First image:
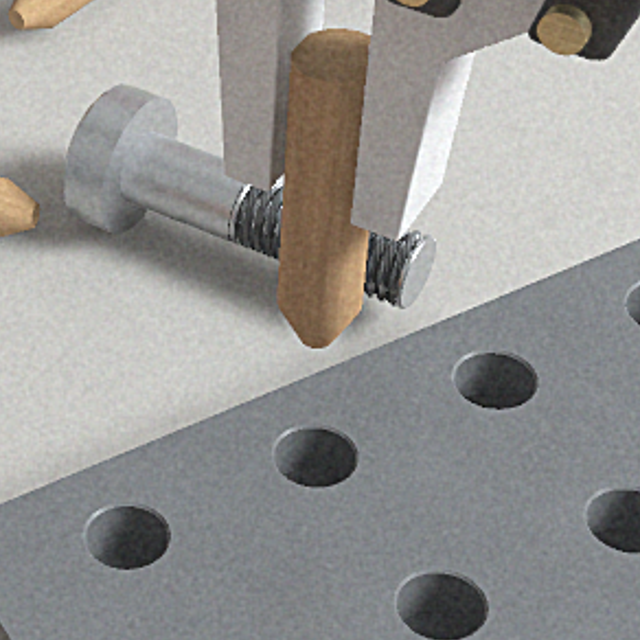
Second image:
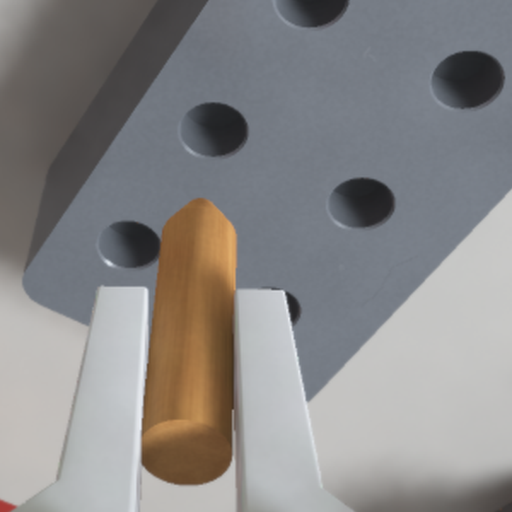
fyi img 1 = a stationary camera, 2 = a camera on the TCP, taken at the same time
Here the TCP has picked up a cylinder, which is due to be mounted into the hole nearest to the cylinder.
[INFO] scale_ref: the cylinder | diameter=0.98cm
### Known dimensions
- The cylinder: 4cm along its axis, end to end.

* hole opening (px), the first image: (314, 455)
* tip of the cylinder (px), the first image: (316, 337)
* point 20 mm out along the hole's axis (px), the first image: (324, 343)
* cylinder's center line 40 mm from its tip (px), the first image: (338, 58)
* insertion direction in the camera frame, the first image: [0.09, 0.67, 0.73]
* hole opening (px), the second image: (213, 131)
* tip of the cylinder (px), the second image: (200, 209)
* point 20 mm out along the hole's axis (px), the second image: (211, 217)
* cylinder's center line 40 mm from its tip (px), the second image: (185, 449)
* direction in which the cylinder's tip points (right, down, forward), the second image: [0.08, -0.47, 0.88]
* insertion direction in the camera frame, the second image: [0.06, -0.50, 0.86]
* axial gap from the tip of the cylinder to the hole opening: 19.5 mm
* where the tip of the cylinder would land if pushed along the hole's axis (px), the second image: (203, 126)
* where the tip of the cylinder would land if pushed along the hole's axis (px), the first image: (307, 446)
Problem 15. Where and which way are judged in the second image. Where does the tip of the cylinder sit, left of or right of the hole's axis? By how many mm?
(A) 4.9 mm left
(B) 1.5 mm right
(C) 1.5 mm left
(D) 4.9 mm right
C
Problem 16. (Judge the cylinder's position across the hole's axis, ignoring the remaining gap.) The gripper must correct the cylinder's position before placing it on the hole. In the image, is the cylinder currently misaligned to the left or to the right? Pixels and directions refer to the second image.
To the left
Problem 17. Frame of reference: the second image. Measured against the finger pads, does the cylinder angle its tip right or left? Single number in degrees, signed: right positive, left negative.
2.3
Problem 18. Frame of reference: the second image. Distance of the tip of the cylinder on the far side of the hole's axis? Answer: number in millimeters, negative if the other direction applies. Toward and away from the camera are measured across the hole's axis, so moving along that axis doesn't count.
-0.8
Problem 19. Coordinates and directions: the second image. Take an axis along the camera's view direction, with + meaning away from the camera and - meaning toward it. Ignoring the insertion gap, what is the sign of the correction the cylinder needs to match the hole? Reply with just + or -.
+
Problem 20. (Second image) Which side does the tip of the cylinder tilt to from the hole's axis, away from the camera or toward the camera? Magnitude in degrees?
away, 1.8 degrees
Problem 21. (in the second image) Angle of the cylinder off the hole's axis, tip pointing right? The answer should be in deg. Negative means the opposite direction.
1.2
